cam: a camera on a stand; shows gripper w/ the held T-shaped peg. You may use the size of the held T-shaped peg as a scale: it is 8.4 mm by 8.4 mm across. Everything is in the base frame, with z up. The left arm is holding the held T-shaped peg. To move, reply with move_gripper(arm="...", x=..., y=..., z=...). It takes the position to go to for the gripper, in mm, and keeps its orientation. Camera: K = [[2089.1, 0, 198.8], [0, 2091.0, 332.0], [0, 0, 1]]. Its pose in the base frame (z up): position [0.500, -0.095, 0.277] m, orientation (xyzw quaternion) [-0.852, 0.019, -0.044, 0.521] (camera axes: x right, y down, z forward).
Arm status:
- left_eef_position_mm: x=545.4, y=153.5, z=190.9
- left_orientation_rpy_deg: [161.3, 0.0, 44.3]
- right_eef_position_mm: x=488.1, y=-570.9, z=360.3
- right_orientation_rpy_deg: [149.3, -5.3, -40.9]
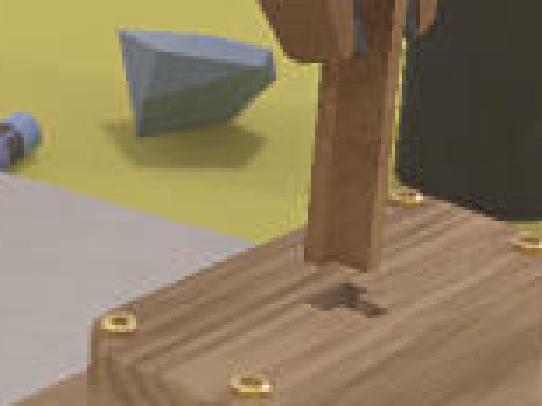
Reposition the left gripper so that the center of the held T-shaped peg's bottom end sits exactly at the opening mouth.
move_gripper(arm="left", x=546.7, y=153.7, z=184.7)
